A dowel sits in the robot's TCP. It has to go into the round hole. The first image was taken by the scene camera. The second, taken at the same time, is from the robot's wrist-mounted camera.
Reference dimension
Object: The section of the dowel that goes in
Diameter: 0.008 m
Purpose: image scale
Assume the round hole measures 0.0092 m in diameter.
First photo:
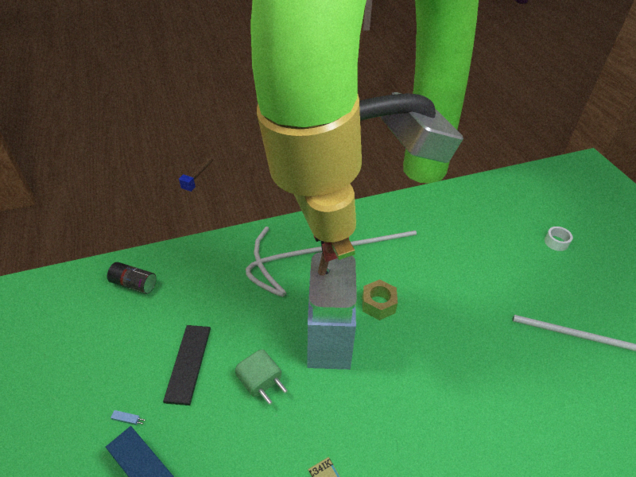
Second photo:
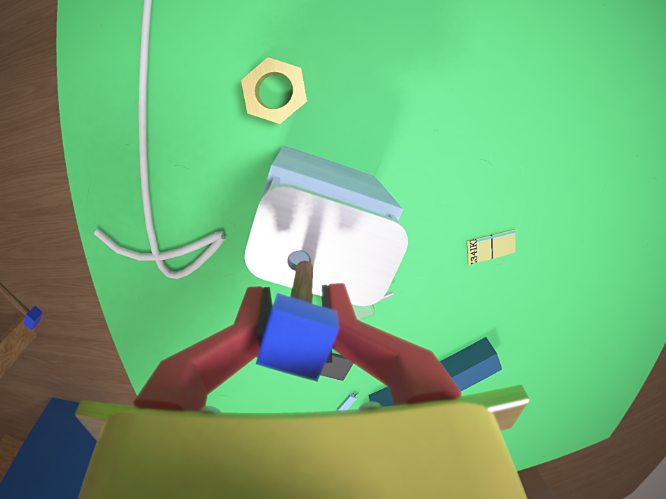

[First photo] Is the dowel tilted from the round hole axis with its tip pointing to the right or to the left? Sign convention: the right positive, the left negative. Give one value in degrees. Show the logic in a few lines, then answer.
Tip at (321, 272)
10 mm back along its center line: (323, 265)
If it were straight, that would be at (322, 265)
The difference has a component of 1.4 px to the right
At about 1.06 px/mm, that's 1.4 / 1.06 = 1.3 mm
Its tail end leans asin(1.3 / 10) = 7° that way, so its tip points to the left
Answer: -7
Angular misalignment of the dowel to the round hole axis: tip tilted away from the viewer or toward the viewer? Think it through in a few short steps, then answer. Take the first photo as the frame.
Tip at (321, 272)
10 mm back along its center line: (323, 265)
If it were straight, that would be at (322, 265)
The difference has a component of 0.6 px away from the viewer
At about 0.81 px/mm, that's 0.6 / 0.81 = 0.7 mm
Its tail end leans asin(0.7 / 10) = 4° that way, so its tip points toward the viewer
Answer: Toward
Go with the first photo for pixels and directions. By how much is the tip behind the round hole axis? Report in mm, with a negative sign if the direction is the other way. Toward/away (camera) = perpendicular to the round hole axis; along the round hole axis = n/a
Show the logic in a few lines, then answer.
The first photo: tip at (321, 272), round hole at (324, 270)
The second photo: tip at (304, 269), round hole at (298, 261)
Let g be the gap along the axis, d the offset away from the first photo's camera, and s the offset to the right in the first photo
s ≈ -2.6 mm
In the first photo it looks -2.2 mm out along the axis: 0.64 g + 0.77 d = -2.2
In the second photo it looks 2.8 mm across the axis (right is positive): -0.97 d + 0.26 s = 2.8
Solving: g = 0.9 mm, d = -3.6 mm
Answer: -3.6
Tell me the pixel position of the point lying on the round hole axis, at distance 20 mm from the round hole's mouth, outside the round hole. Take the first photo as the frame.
(325, 256)
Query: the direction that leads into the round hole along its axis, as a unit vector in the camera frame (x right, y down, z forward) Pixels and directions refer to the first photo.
[-0.02, 0.69, 0.73]
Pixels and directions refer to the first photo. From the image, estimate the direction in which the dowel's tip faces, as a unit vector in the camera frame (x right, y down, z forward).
[-0.16, 0.73, 0.67]
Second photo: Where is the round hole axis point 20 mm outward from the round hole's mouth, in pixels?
(297, 283)
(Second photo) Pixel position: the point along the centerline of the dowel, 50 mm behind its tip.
(298, 319)
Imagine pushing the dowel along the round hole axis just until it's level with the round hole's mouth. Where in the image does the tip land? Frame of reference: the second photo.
(304, 268)
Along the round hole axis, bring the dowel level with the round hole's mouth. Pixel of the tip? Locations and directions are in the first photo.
(321, 273)
